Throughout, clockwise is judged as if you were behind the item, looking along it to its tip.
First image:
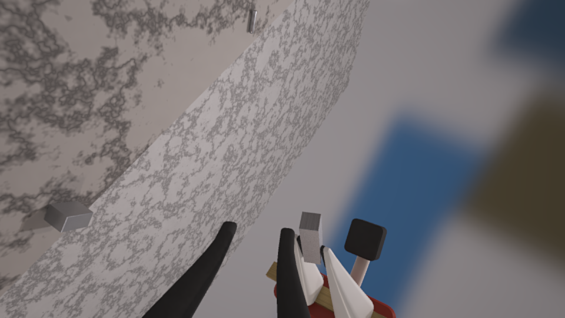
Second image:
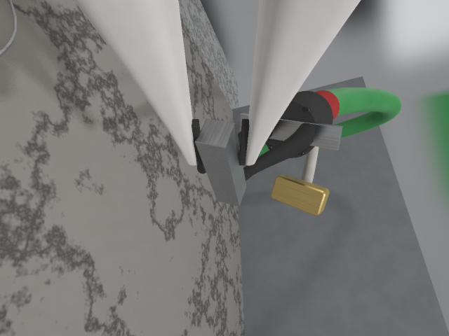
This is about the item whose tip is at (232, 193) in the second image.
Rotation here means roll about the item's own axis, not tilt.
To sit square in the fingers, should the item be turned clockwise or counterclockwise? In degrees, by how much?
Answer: Counterclockwise, 19°
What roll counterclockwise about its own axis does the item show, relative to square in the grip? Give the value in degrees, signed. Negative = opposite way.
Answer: -19
